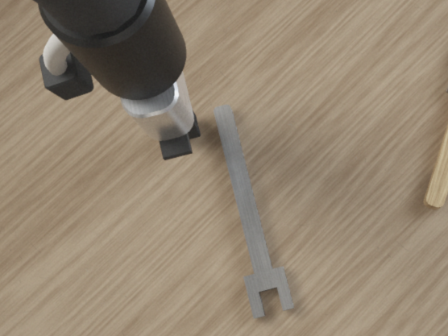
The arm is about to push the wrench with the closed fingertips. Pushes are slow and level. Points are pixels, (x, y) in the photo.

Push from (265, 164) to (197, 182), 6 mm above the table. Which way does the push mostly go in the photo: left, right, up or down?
left

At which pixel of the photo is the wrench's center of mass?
(249, 216)

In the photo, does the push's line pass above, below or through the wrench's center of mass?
Above it

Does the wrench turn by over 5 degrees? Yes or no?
Yes
